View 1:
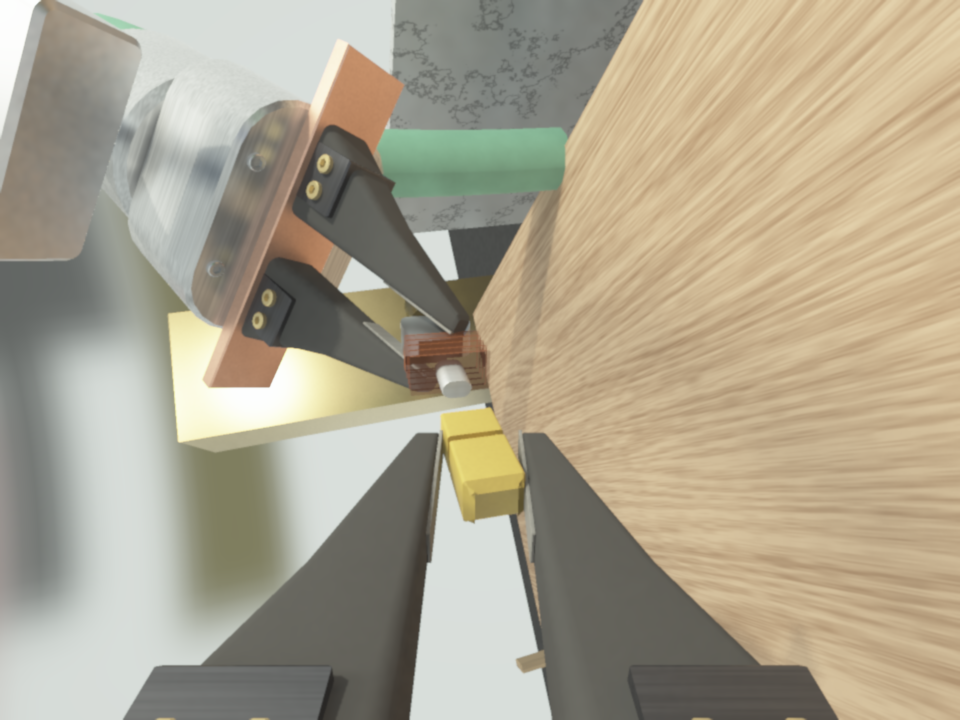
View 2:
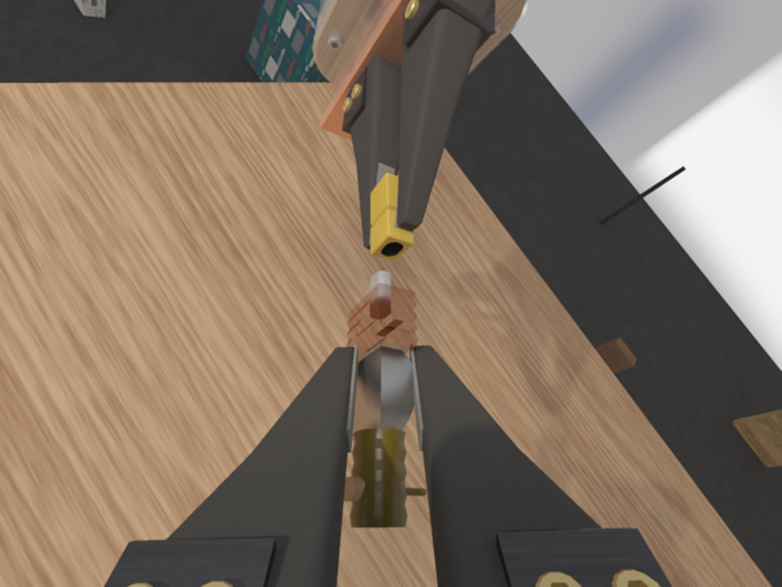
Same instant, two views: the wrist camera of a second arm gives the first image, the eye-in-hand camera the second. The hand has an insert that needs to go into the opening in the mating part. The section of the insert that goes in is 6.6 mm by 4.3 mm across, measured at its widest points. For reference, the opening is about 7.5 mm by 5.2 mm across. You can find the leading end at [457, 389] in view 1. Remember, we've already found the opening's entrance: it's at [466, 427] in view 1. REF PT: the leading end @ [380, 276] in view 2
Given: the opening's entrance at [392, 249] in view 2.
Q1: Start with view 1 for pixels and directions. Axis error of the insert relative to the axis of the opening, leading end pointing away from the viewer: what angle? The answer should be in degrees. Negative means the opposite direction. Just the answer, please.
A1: 1.0

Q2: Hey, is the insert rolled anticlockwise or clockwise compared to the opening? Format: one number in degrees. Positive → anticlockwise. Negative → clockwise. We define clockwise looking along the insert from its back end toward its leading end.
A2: 1.1

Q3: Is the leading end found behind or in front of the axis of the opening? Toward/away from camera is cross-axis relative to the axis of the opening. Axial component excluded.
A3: In front

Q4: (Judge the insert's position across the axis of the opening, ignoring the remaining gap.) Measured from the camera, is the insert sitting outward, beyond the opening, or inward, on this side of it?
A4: Inward

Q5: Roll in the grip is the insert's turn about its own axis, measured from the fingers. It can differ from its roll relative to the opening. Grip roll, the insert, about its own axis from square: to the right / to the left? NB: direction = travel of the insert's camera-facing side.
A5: Left

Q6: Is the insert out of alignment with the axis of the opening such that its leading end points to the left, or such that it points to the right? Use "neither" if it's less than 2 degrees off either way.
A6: neither

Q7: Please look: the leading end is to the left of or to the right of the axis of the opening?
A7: Right
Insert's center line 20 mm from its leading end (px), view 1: [441, 352]
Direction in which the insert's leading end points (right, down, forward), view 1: [0.23, 0.41, -0.88]
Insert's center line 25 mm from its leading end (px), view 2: [379, 369]
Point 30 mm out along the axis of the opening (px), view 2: [394, 352]
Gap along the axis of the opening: 9.8 mm
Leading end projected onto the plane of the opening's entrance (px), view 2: [380, 246]
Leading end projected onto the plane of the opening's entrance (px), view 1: [466, 411]
